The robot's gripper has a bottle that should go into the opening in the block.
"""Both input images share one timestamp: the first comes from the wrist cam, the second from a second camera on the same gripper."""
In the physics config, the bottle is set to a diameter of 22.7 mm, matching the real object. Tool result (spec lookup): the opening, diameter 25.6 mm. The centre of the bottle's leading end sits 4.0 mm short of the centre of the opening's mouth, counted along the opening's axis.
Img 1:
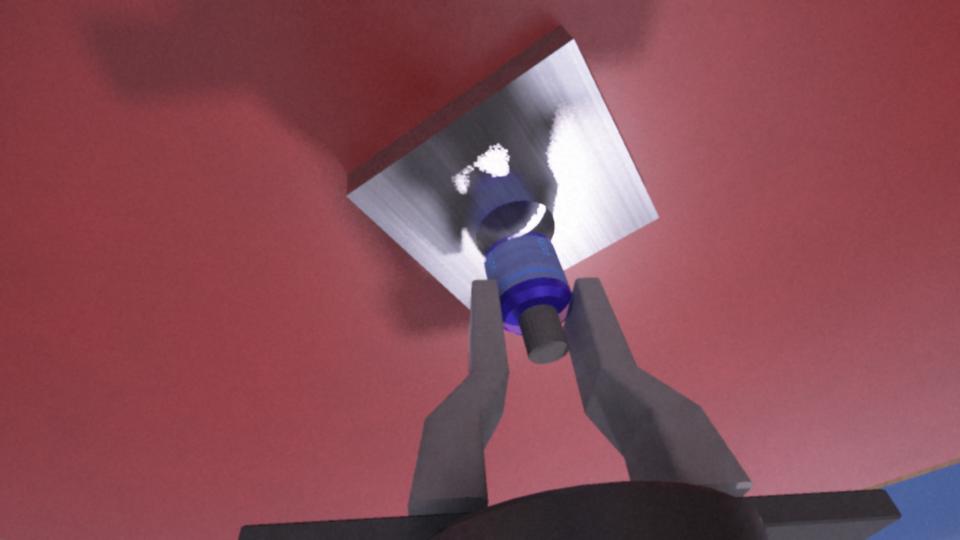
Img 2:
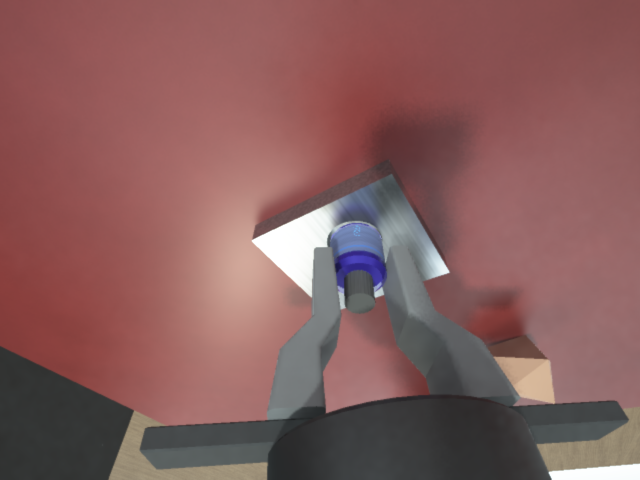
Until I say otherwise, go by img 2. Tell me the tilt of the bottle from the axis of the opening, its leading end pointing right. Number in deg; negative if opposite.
0

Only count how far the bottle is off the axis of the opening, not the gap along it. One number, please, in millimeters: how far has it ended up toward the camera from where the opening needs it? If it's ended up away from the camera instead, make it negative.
+4.6 mm

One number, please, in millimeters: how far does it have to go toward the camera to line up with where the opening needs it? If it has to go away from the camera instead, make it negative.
-4.6 mm

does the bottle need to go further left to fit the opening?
yes

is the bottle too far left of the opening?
no

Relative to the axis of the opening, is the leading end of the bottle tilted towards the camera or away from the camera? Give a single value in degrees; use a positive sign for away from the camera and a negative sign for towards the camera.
+5
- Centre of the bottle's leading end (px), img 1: [517, 253]
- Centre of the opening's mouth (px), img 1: [516, 234]
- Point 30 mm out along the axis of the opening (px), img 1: [540, 303]
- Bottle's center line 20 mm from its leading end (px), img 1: [533, 303]
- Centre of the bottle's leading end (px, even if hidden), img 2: [355, 240]
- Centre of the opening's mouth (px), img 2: [354, 241]
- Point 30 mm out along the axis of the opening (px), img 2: [357, 294]
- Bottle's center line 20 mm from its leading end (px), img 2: [357, 271]
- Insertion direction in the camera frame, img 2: [0.02, -0.70, 0.72]
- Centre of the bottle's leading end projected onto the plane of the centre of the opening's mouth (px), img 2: [355, 234]
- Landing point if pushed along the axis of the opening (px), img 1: [515, 245]
